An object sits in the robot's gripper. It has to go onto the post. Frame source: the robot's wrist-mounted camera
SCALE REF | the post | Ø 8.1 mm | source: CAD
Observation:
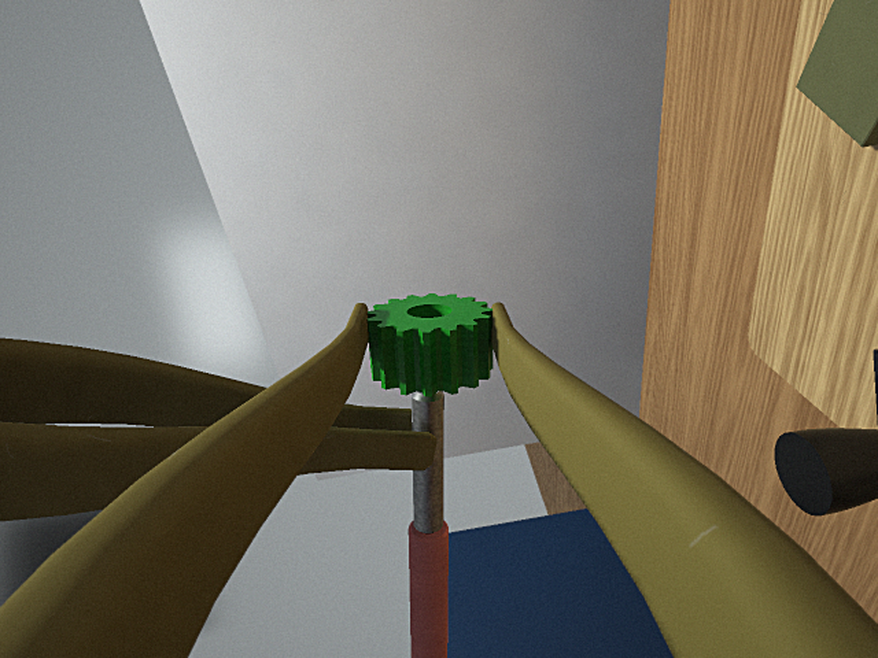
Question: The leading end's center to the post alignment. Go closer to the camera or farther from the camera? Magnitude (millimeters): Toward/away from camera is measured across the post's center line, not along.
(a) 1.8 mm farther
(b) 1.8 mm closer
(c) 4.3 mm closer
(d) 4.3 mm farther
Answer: a
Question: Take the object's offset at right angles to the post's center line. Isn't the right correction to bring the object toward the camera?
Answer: No
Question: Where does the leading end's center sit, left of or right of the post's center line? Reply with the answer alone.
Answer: right
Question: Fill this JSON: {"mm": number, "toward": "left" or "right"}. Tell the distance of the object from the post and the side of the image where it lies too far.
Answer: {"mm": 1.0, "toward": "right"}
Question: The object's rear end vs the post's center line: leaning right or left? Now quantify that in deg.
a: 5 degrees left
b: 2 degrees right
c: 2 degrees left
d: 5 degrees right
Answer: c
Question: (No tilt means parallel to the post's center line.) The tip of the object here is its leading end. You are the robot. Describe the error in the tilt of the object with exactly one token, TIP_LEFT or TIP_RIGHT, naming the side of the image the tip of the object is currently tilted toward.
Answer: TIP_RIGHT
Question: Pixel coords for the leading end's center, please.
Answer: (431, 369)
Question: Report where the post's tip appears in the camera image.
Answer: (427, 389)
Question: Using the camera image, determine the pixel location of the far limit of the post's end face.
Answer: (427, 385)
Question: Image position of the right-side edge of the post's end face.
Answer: (438, 389)
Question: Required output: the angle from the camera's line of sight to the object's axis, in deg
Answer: 66
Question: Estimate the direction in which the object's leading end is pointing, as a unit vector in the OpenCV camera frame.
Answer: [0.04, 0.94, 0.34]
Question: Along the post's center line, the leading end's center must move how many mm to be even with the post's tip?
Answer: 6.3 mm
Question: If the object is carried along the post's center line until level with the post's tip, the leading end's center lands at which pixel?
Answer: (431, 393)
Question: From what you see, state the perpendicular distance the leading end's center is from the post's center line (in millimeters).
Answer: 2.1
